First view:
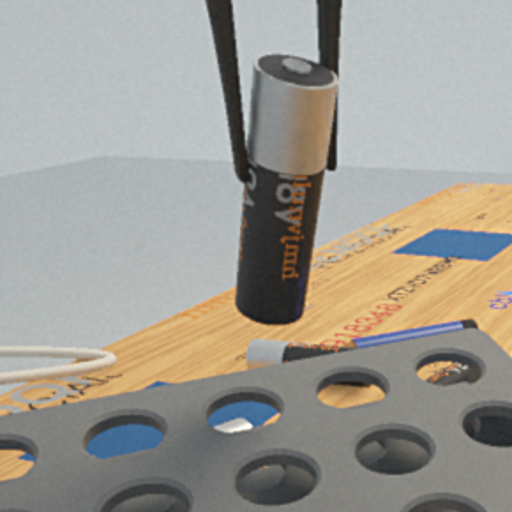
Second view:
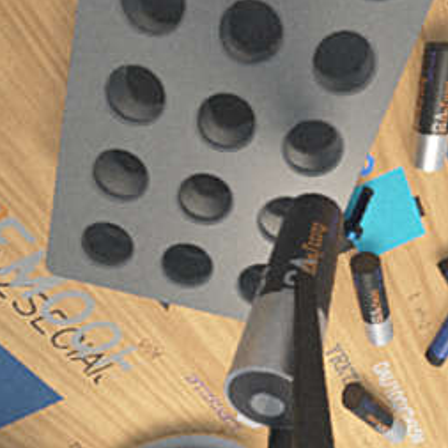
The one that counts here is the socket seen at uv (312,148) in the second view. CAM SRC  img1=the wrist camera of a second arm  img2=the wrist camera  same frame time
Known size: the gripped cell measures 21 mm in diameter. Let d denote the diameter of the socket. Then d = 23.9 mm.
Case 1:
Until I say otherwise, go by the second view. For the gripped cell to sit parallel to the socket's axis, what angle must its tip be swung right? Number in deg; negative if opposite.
-11
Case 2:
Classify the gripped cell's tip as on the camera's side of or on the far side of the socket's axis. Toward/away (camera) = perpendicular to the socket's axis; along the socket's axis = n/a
Far side
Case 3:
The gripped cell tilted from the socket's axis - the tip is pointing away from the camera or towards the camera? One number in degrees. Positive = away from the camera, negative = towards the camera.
-4
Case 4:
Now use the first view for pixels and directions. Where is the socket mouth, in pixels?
(243, 408)
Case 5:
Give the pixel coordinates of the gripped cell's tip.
(269, 306)
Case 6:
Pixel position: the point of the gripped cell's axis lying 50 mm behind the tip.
(287, 148)
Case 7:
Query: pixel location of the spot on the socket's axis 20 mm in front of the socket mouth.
(236, 354)
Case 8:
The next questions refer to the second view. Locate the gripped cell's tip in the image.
(314, 216)
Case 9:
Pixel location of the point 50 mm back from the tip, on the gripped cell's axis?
(286, 328)
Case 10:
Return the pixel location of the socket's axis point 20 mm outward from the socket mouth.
(314, 168)
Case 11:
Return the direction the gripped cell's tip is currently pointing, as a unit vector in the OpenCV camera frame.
[0.19, -0.46, 0.87]
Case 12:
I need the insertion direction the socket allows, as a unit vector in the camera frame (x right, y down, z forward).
[0.00, -0.39, 0.92]
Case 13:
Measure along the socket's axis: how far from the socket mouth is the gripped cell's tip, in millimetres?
32.3 mm
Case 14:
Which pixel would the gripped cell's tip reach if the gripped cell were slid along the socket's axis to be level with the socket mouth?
(311, 176)
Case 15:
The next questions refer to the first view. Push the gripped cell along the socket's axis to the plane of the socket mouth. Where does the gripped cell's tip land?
(277, 395)
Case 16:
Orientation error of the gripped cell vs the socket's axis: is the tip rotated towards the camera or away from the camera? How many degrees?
Away, 7 degrees
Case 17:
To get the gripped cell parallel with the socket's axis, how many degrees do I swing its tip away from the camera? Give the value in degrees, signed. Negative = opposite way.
-7
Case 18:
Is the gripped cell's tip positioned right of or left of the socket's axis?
Right
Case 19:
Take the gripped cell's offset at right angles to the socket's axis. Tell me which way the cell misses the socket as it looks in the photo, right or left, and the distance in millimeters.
Right, 11.5 millimeters
